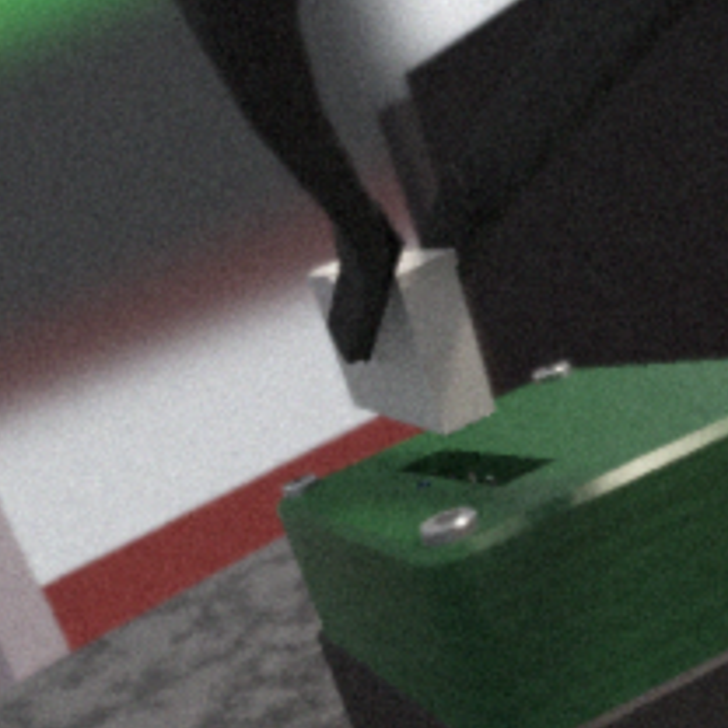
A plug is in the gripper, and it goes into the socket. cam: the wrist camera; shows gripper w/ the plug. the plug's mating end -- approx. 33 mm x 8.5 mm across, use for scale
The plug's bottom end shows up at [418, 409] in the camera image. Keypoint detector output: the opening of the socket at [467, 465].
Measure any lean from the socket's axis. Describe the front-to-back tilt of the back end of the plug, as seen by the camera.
Leaning toward the camera

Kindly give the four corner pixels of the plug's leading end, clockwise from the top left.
[353, 407], [395, 387], [496, 412], [445, 437]

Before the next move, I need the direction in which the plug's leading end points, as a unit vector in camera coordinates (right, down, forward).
[0.37, 0.86, 0.37]

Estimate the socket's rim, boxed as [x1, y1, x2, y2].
[394, 448, 558, 487]

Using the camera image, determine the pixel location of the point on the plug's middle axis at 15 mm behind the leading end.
[389, 320]

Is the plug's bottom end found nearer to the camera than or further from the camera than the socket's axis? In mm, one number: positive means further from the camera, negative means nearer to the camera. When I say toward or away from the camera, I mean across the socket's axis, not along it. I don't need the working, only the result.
16.8

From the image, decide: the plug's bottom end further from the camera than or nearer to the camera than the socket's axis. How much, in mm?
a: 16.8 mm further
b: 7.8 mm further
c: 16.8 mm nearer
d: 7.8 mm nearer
a

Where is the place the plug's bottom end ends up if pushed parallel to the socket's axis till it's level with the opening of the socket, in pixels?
[433, 452]

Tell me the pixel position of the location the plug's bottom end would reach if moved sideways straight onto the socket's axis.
[451, 417]

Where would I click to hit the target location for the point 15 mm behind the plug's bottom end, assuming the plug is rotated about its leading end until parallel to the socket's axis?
[386, 319]
